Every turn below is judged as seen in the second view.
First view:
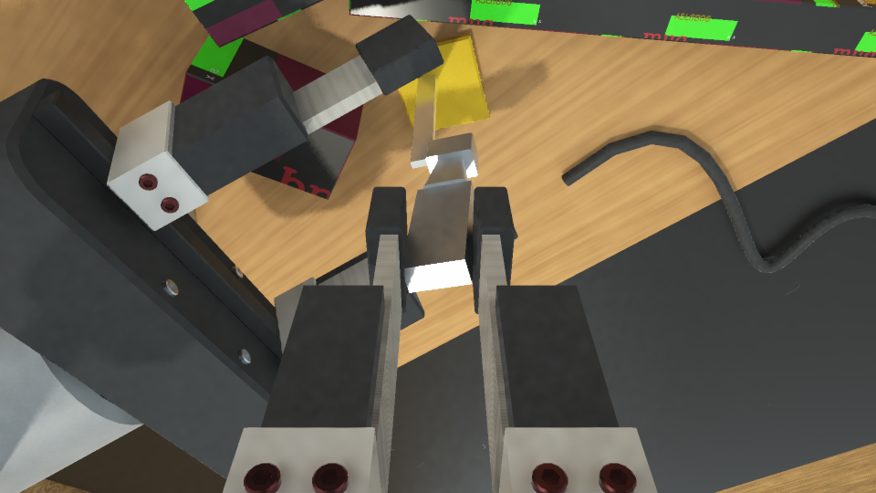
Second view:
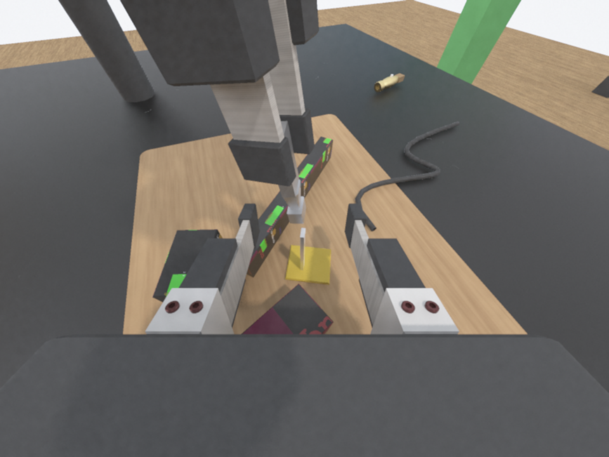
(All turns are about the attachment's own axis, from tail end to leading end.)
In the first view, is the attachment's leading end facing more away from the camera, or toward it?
away
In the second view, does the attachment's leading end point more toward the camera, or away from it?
away
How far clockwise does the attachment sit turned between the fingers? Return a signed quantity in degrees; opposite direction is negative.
-15
